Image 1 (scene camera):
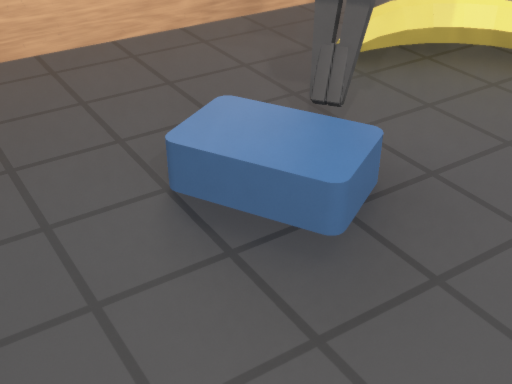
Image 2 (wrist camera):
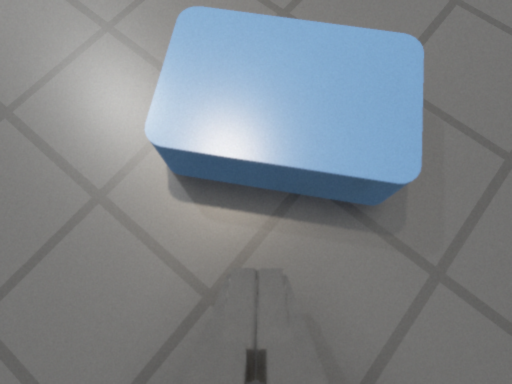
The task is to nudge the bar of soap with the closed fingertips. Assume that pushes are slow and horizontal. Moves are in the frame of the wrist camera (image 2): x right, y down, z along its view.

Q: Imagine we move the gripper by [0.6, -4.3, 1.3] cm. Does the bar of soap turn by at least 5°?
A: No.

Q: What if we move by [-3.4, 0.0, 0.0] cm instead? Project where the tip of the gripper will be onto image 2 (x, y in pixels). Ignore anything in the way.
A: [144, 281]

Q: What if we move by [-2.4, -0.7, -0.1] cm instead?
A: [175, 259]

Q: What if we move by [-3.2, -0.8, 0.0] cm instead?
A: [150, 254]
